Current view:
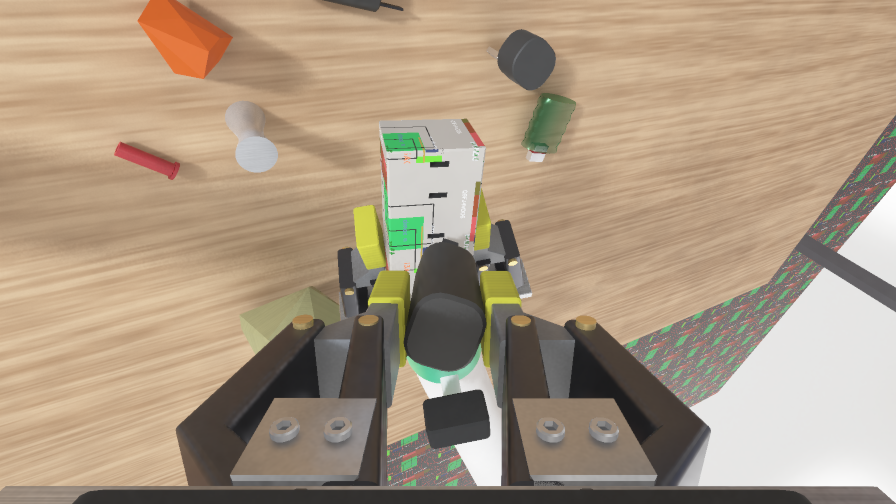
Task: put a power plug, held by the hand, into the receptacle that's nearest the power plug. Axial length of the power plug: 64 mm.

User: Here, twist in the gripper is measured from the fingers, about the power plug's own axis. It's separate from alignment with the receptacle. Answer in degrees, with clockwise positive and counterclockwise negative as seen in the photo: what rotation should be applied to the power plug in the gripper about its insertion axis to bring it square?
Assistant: -18.7°
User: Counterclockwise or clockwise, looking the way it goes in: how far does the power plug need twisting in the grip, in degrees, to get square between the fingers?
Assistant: counterclockwise, 18.7 degrees
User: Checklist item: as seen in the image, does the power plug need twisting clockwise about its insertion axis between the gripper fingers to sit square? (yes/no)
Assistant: No
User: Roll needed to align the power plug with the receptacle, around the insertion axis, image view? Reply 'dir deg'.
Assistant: ccw 17.8
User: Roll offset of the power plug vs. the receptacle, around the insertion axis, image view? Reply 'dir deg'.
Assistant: cw 17.8
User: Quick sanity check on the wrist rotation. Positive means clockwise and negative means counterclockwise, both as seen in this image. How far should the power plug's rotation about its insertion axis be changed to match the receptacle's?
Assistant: -17.8°
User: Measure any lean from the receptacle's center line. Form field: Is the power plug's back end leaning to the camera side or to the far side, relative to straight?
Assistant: The back end leans 22.2° to the camera side.
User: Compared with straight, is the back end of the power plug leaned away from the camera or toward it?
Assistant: Toward the camera
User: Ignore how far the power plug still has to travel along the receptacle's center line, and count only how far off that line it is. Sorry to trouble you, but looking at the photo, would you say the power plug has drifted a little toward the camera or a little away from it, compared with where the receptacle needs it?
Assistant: away
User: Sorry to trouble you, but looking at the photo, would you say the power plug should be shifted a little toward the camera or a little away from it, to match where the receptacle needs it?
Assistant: toward
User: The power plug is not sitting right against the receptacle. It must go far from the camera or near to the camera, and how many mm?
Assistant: Near to the camera, by 1.6 mm.
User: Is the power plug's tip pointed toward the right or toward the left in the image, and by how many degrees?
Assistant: Toward the right, 6.4°
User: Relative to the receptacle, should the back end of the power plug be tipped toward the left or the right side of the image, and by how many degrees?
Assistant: Toward the right side, 6.4 degrees
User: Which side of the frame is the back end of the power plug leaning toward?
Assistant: Left
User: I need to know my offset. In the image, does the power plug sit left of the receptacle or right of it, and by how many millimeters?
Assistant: Right of it, 2.8 mm
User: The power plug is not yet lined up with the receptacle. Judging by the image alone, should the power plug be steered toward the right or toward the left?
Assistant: Toward the left
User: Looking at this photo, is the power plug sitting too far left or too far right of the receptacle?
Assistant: It's sitting too far right.
